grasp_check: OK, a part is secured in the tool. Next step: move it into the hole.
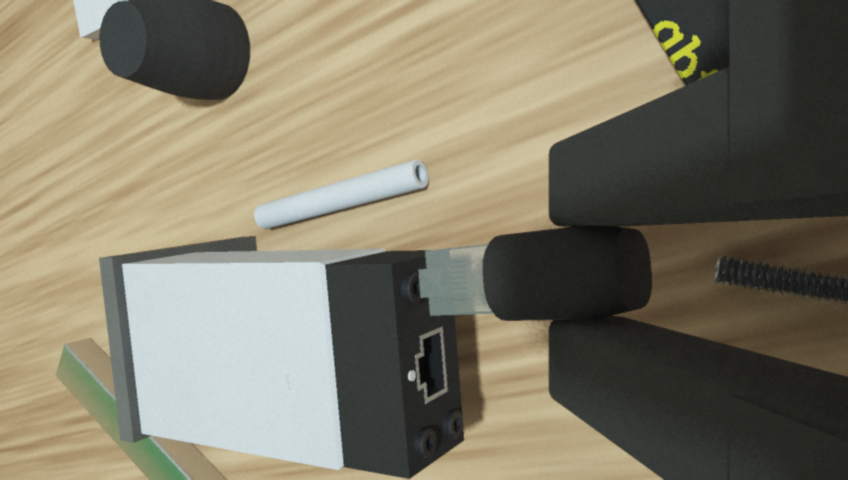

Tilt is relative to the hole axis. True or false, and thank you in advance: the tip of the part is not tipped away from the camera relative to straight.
False
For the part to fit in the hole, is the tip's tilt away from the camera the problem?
Yes
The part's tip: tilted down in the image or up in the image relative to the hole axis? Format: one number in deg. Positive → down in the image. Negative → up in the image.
3
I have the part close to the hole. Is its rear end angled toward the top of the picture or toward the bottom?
Top
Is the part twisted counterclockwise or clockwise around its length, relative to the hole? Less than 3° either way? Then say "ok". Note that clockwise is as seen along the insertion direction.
Clockwise
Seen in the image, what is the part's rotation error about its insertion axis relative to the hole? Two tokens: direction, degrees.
clockwise 6
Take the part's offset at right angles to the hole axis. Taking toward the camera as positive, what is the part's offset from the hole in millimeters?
15.3 mm
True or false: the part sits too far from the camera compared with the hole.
False
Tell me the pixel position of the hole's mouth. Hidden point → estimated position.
[433, 364]
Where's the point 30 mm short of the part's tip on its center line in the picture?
[586, 272]
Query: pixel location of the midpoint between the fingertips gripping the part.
[589, 271]
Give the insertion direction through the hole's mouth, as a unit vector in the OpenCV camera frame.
[-0.84, 0.02, 0.54]
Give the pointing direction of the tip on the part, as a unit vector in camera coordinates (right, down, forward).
[-0.76, 0.09, 0.65]
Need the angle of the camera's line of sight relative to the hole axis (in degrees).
59°
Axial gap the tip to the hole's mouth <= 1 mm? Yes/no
No
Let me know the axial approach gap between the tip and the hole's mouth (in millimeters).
9.6 mm
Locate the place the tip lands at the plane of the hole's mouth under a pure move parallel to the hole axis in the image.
[395, 281]
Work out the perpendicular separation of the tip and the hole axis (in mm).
22.0 mm
